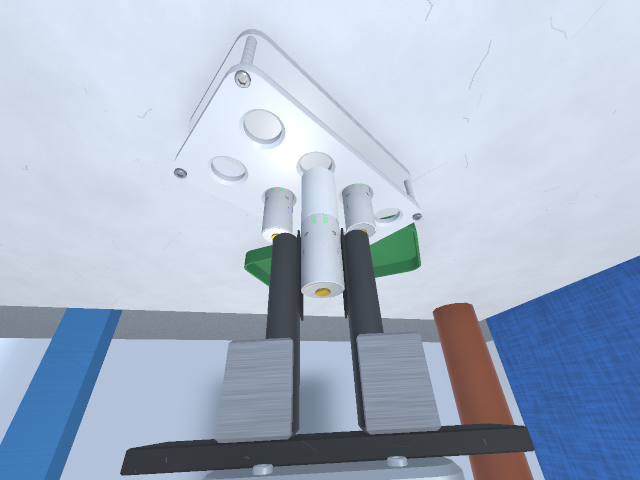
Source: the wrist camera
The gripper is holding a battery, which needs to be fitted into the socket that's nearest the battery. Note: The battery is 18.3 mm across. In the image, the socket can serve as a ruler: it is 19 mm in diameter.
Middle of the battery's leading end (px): (318,179)
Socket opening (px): (315,167)
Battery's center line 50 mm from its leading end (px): (321,259)
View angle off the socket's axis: 42°
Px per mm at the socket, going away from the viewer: 1.3
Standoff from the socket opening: 12.9 mm
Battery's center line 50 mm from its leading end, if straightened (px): (321,259)
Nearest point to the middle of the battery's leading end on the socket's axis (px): (316,183)
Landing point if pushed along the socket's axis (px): (317,163)
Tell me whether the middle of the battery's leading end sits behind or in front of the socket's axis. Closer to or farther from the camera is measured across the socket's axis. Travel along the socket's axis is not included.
In front
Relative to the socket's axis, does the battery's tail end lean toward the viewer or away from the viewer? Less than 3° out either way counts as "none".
none
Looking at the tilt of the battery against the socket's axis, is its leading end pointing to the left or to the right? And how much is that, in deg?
0°
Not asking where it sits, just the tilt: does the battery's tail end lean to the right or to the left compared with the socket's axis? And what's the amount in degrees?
0°
